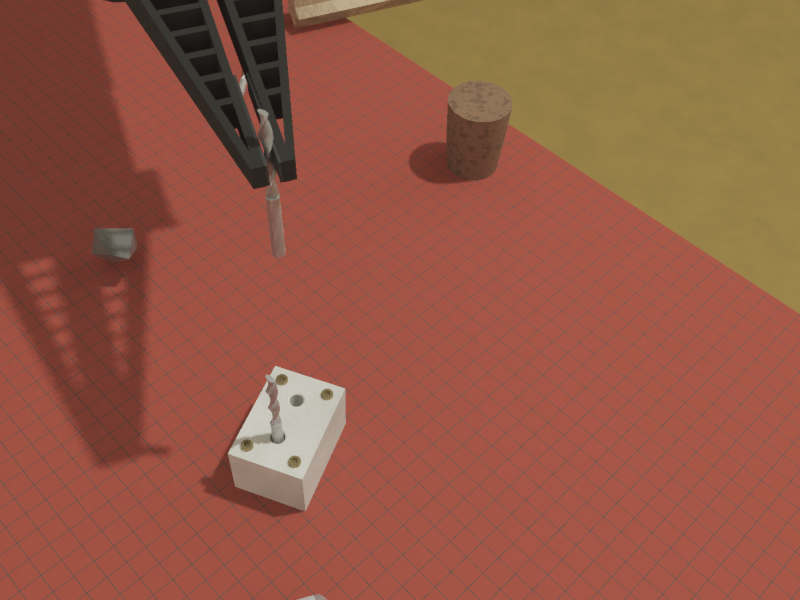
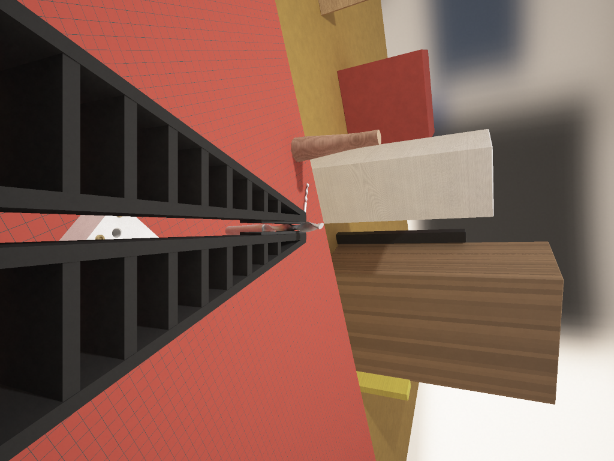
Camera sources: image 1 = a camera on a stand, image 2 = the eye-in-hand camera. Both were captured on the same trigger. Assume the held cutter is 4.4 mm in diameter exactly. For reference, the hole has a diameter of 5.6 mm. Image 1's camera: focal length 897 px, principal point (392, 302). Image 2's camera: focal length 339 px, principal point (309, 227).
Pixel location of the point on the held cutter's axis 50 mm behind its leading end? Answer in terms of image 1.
(264, 121)
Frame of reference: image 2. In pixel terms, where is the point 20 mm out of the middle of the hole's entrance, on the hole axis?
(139, 232)
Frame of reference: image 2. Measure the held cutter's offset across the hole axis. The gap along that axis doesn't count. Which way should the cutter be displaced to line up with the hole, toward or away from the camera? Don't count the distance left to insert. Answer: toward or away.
away
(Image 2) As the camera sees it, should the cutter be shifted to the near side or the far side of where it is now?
the far side
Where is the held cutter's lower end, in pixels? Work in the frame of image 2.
(228, 230)
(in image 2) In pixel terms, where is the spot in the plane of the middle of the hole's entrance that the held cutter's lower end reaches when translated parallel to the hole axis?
(115, 234)
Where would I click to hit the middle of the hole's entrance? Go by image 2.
(117, 233)
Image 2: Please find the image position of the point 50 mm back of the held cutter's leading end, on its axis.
(314, 226)
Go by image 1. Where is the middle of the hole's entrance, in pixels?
(296, 399)
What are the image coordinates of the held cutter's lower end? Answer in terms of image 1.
(278, 254)
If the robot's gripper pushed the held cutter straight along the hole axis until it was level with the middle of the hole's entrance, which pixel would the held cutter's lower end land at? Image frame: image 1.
(293, 398)
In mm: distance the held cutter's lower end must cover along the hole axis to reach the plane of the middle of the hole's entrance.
85.7 mm
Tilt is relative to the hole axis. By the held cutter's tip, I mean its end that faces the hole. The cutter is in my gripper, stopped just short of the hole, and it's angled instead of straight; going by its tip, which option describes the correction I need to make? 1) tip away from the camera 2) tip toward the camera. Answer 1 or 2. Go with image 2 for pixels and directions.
2
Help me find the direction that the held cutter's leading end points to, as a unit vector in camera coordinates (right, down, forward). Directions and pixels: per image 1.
[0.00, 0.71, 0.70]
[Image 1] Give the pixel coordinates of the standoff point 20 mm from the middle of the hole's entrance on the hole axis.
(293, 371)
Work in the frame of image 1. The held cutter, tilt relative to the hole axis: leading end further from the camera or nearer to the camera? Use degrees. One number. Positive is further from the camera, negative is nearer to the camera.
-7
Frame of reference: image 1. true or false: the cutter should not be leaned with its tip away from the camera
false
